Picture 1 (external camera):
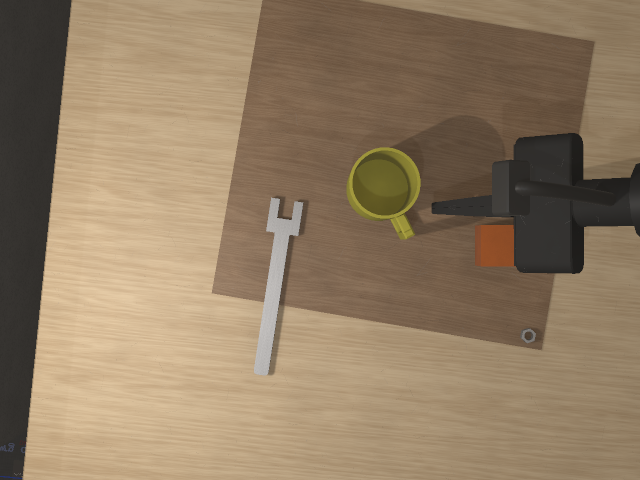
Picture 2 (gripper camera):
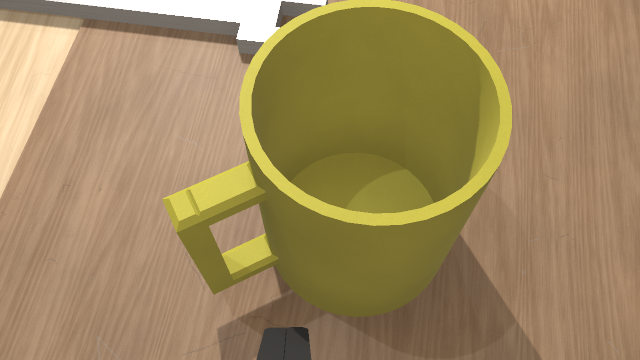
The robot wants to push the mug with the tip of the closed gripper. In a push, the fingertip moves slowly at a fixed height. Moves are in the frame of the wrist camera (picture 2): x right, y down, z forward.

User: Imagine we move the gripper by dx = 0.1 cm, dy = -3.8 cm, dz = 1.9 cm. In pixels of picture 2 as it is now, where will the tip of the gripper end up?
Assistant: [292, 207]

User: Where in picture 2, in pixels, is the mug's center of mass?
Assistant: [348, 191]

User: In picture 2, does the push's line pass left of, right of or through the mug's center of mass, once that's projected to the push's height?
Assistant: Left of it

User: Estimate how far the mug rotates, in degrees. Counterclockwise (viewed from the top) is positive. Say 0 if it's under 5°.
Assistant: -11
